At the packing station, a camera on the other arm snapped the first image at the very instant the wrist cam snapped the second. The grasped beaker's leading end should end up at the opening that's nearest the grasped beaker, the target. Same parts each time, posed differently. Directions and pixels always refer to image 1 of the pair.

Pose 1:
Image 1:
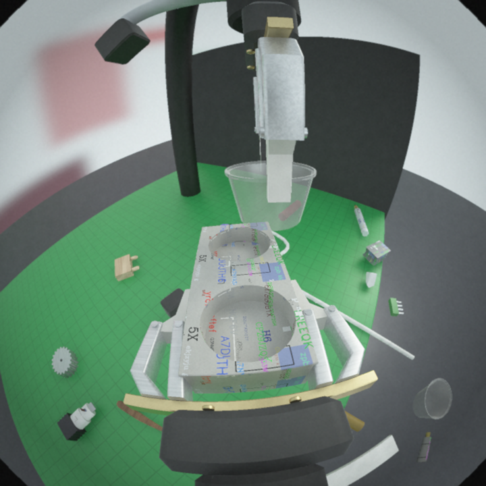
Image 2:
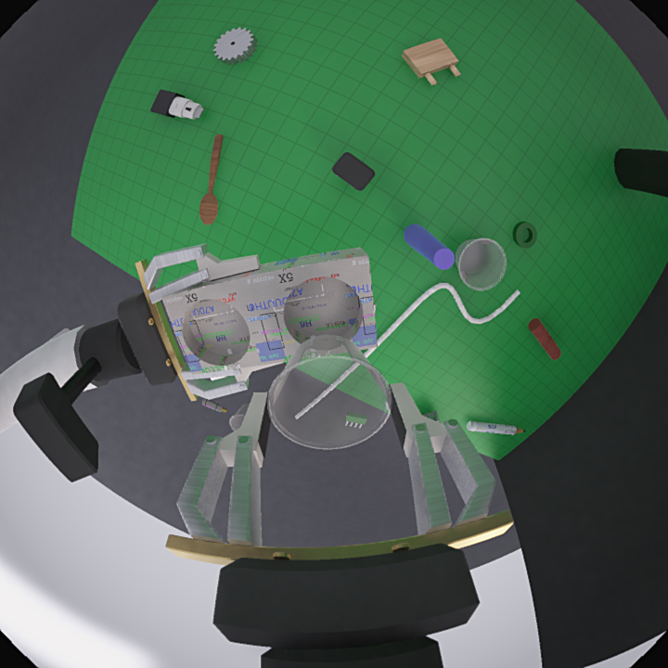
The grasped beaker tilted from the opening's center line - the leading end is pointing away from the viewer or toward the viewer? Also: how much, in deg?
0°
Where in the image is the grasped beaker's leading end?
[270, 216]
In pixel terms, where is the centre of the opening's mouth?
[239, 242]
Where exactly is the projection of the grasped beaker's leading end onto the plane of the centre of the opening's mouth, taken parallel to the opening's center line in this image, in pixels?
[270, 240]
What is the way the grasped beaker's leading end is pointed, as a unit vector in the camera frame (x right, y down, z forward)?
[0.06, 0.84, 0.54]
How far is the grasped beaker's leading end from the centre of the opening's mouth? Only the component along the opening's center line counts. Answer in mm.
21.8 mm

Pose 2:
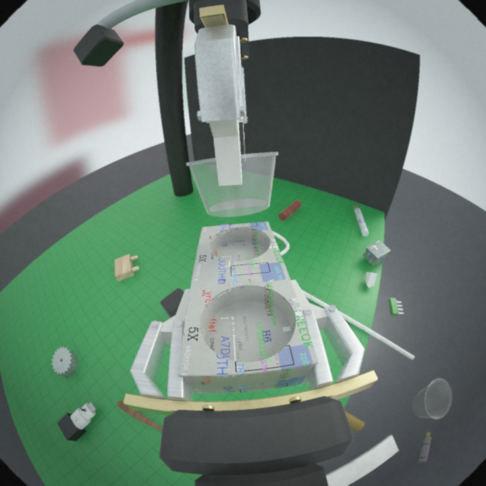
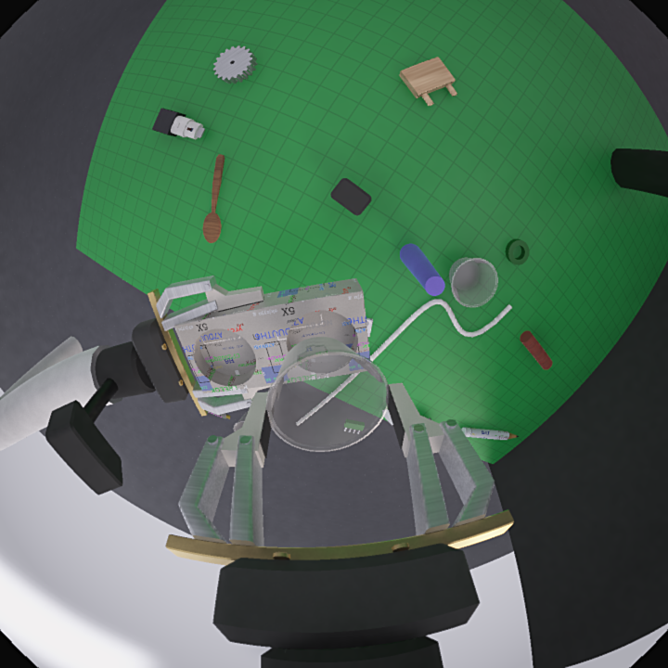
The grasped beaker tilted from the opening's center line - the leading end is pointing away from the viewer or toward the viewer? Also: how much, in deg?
Toward, 8°
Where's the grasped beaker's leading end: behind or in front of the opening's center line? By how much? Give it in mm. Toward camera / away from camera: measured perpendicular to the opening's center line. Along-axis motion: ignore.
In front, 2.8 mm
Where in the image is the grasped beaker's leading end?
[238, 207]
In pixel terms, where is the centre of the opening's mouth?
[239, 242]
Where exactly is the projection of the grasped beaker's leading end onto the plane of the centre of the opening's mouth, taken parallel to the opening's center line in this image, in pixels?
[240, 243]
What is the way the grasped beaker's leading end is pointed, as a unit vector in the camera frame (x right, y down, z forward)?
[0.11, 0.90, 0.41]
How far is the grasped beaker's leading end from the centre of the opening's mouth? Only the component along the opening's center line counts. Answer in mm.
31.3 mm
